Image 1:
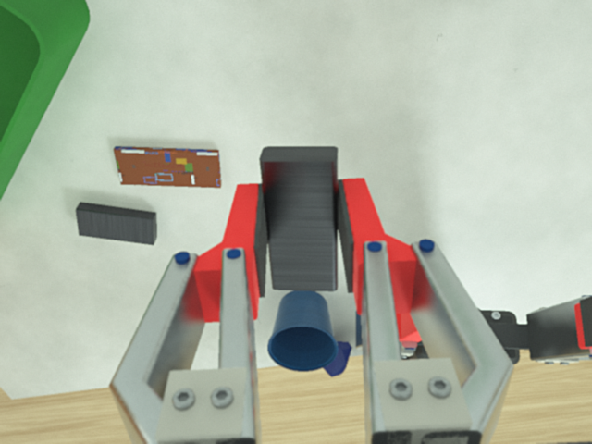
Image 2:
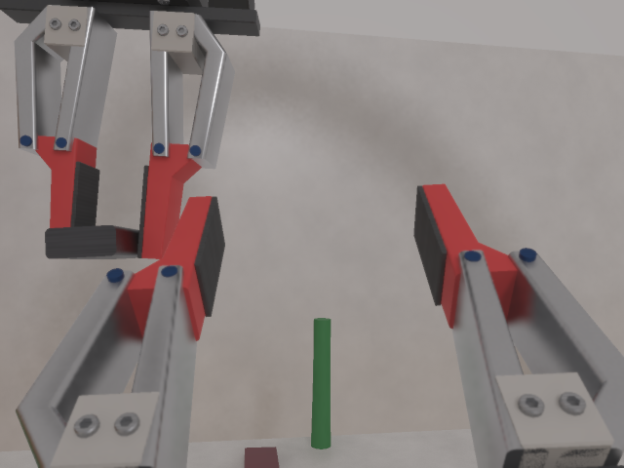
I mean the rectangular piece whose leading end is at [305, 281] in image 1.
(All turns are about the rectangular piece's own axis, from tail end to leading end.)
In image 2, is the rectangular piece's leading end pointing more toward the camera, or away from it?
Toward

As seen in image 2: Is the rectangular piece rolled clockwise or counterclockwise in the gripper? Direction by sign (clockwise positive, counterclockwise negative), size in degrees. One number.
-6

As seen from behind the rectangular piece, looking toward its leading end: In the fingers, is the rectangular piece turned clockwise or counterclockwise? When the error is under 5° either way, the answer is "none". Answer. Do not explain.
Clockwise

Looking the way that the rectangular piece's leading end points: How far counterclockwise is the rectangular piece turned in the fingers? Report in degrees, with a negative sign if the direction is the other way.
-6

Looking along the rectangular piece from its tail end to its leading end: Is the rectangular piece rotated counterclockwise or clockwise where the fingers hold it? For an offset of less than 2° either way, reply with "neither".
Clockwise
